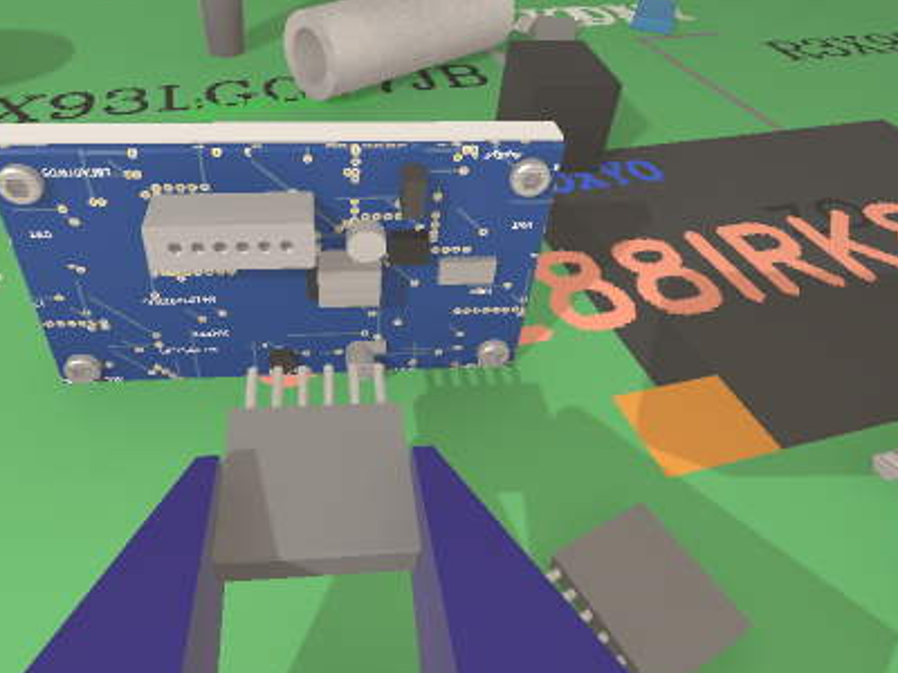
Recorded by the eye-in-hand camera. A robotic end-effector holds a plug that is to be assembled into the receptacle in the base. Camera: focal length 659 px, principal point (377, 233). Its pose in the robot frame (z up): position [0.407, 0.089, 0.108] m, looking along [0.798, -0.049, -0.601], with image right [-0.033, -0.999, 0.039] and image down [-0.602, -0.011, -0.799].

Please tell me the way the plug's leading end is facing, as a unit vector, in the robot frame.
[1.00, 0.05, 0.00]
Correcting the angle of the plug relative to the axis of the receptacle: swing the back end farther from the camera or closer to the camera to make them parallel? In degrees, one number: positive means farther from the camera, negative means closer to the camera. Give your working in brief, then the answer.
If it were straight, the plug would be seen about 49° from end-on
It's seen about 49° from end-on
Its back end leans 49 - 49 = 0°
Final answer: 0
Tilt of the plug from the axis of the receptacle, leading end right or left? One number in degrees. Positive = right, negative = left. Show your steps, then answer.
Leading end at (315, 368)
20 mm back along its center line: (317, 498)
If it were straight, that would be at (317, 498)
The difference has a component of 0.0 px left
At about 8.54 px/mm, that's 0.0 / 8.54 = 0.0 mm
Its back end leans asin(0.0 / 20) = 0° that way
Final answer: 0
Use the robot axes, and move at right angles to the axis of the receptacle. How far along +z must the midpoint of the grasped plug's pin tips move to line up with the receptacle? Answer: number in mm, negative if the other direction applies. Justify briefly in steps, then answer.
Move right ≈ -13.6 mm, along [0.05, -0.99, -0.10]
Move farther from the camera ≈ -4.3 mm, along [-0.01, 0.10, -0.99]
z: -13.6 × -0.1 + -4.3 × -0.99 = 5.6 mm
Final answer: +5.6
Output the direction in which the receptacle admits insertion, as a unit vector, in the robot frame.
[1.00, 0.05, 0.00]
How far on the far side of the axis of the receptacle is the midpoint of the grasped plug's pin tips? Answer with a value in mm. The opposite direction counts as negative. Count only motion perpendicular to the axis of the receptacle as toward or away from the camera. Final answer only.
+4.3
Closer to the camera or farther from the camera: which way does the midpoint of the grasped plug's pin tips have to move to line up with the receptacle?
Closer
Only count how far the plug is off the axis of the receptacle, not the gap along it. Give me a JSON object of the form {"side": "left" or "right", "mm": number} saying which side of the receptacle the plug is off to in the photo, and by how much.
{"side": "right", "mm": 13.6}
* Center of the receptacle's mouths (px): (231, 247)
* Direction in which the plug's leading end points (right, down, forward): [-0.08, -0.60, 0.79]
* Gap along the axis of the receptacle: 20.8 mm
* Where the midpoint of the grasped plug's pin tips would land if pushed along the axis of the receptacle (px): (314, 272)
